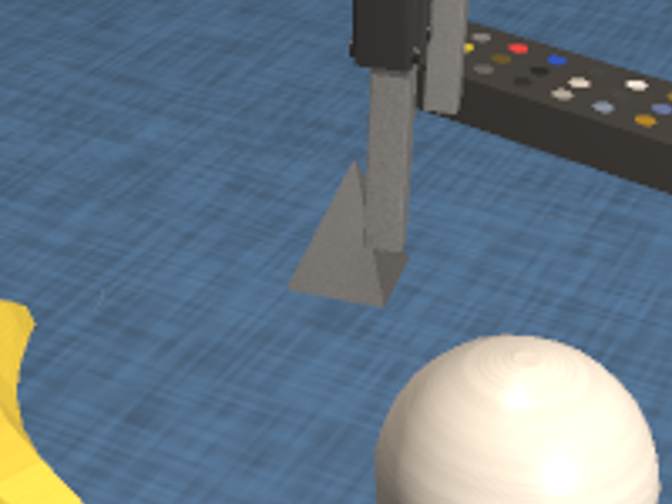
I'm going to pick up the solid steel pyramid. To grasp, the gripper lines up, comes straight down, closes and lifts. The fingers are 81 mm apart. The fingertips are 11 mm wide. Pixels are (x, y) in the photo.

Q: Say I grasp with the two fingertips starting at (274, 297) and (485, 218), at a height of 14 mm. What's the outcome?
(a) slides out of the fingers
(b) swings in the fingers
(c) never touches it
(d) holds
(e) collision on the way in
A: a
